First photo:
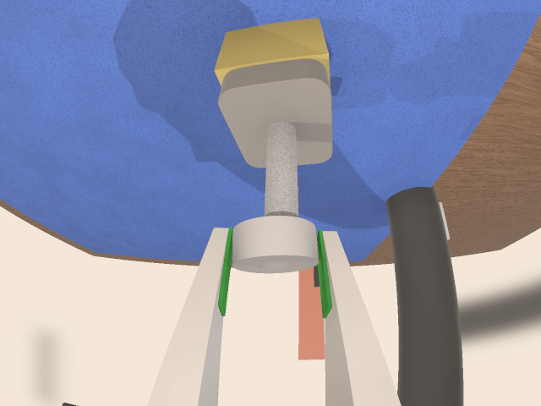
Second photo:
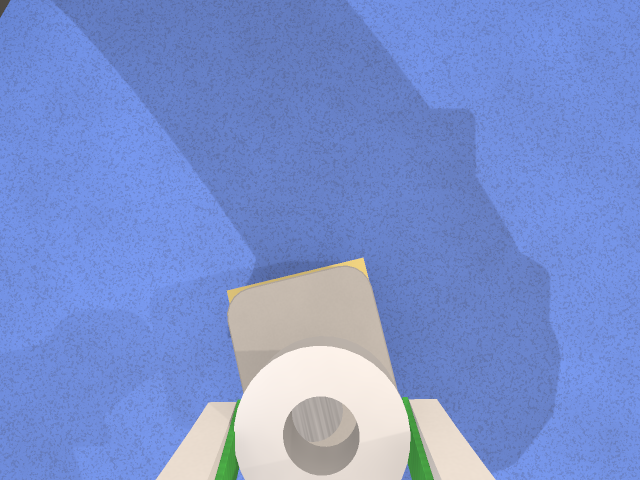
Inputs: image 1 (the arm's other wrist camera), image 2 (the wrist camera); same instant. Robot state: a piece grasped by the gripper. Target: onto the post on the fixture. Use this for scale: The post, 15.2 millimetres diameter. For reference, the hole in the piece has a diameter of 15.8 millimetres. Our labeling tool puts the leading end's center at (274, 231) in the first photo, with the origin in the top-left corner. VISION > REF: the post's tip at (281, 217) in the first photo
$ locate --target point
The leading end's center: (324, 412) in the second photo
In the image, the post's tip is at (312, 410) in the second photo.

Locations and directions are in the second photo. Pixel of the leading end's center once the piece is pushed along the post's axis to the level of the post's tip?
(324, 405)
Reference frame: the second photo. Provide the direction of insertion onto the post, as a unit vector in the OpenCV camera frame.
[0.00, 0.09, 1.00]
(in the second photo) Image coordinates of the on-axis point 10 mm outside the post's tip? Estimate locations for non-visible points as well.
(311, 423)
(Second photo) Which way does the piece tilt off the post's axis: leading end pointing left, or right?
right
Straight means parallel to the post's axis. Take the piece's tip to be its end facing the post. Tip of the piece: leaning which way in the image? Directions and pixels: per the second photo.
Right
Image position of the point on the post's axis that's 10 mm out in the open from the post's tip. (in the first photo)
(281, 239)
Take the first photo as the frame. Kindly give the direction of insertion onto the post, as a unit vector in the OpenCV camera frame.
[0.02, -0.89, 0.46]
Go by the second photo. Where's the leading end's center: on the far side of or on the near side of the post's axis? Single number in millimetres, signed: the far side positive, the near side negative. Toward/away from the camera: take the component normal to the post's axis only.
-1
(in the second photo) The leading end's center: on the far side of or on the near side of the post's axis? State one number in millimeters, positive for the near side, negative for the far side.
+1
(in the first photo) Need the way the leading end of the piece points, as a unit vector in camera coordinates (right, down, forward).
[-0.03, -0.89, 0.46]
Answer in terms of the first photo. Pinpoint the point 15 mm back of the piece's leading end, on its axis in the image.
(275, 264)
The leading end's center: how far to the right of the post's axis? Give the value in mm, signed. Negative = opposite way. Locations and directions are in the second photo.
+3
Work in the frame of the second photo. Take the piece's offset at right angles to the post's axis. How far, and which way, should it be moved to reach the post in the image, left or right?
3 mm left
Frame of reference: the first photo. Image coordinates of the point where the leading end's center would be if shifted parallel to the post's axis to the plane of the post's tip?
(274, 218)
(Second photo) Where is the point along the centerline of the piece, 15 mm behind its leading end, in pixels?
(321, 434)
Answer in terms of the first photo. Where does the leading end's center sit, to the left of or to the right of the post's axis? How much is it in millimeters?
left, 3 mm
